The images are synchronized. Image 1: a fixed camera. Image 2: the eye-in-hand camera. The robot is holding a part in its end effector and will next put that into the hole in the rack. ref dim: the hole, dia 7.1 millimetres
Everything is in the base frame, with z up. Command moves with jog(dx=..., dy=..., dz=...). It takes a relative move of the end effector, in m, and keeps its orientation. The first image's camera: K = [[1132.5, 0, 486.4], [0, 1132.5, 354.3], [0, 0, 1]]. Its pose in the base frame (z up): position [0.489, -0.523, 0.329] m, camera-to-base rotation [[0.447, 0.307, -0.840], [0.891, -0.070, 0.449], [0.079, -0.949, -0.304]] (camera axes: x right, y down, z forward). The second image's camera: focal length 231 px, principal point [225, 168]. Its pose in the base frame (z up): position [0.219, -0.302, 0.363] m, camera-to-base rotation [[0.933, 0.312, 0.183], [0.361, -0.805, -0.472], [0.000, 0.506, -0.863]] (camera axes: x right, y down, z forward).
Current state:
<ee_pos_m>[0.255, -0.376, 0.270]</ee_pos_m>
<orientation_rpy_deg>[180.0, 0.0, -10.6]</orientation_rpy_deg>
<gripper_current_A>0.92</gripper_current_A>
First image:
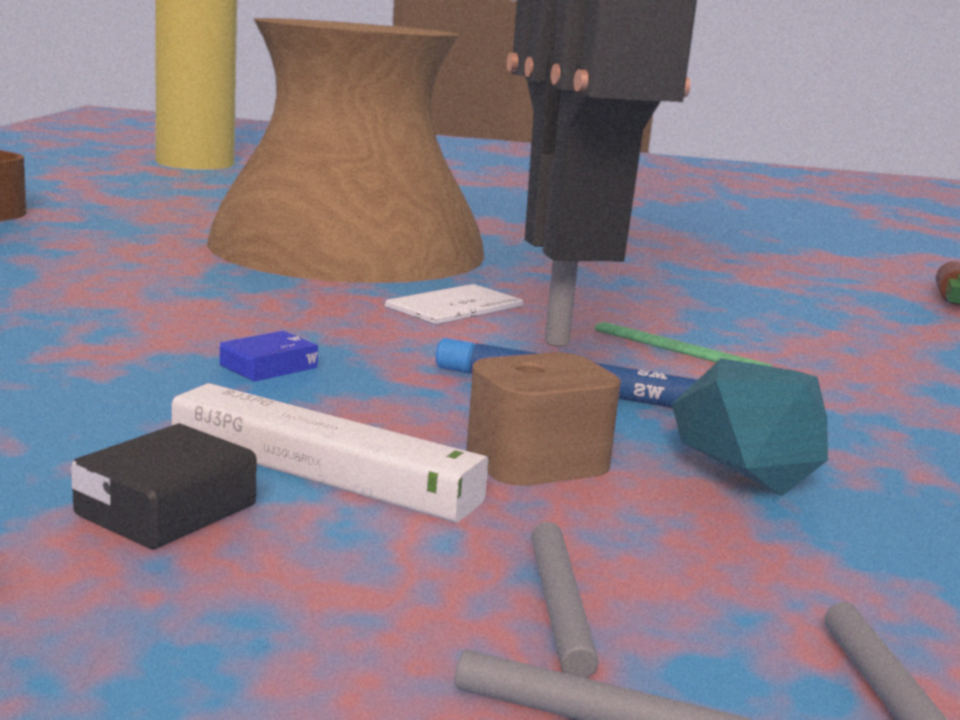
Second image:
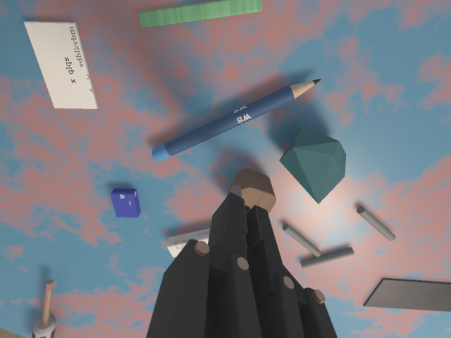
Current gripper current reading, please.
0.92 A
